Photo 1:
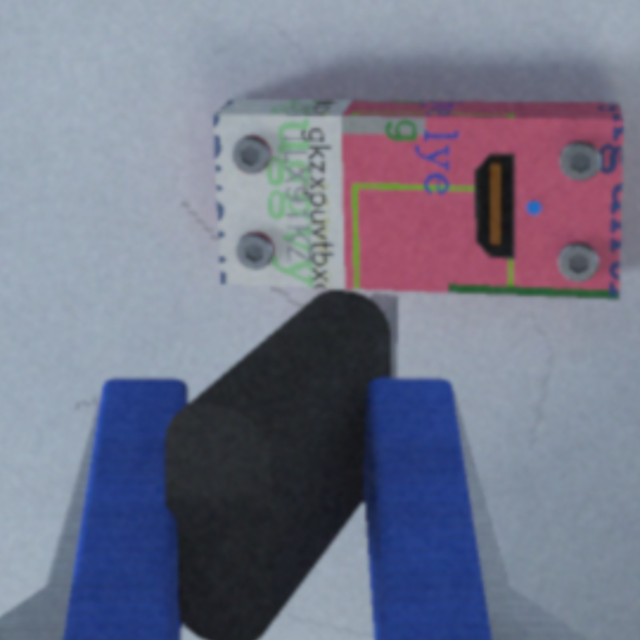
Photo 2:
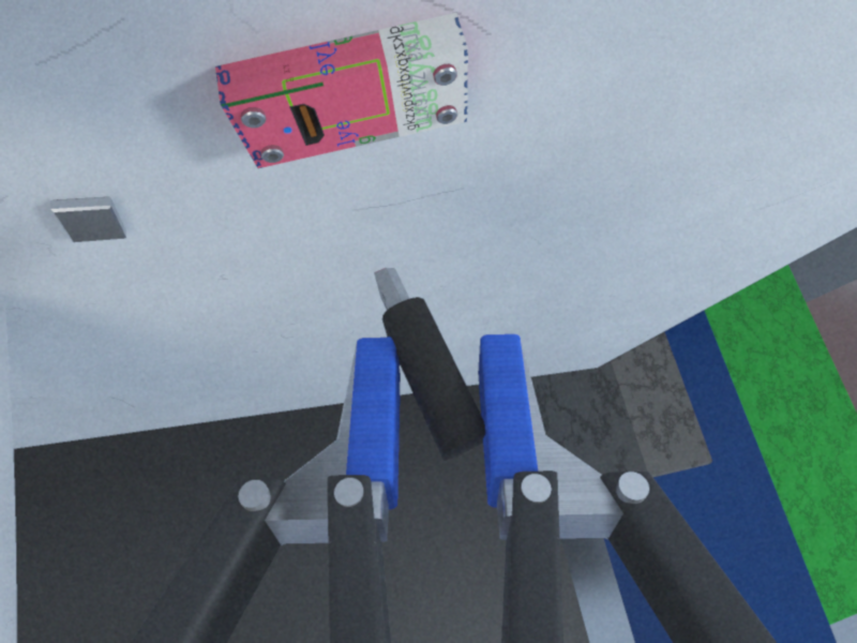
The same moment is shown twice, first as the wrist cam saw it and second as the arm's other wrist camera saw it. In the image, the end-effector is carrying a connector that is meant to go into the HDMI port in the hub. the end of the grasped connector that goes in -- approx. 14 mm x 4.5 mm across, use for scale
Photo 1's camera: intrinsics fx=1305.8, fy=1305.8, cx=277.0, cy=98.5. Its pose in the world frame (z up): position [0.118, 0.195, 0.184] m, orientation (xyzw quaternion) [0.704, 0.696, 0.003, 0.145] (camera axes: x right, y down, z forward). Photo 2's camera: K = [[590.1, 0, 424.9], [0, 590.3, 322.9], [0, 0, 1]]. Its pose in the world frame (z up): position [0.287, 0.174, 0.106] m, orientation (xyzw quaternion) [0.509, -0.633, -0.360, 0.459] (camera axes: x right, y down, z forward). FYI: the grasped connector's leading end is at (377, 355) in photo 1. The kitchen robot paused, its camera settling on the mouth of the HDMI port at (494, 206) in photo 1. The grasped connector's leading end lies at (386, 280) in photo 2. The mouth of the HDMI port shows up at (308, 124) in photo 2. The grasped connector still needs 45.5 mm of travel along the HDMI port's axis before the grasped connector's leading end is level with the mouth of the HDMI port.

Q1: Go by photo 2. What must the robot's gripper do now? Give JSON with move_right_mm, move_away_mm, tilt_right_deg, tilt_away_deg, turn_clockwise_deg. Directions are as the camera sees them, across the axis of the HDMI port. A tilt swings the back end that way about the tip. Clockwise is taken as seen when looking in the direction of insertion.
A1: {"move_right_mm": -10.2, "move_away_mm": 3.9, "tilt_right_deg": -12, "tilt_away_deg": 0, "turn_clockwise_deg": -2}
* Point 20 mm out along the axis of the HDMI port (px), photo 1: (488, 253)
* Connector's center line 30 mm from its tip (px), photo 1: (259, 482)
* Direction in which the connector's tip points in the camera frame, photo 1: [0.40, -0.18, 0.90]
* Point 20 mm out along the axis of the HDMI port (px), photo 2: (322, 195)
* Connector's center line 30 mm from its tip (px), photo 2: (447, 409)
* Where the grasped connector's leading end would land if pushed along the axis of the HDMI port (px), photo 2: (349, 106)
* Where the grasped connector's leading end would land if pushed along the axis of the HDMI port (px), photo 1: (418, 225)

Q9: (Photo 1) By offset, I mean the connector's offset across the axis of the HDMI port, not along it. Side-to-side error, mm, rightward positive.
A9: -10 mm
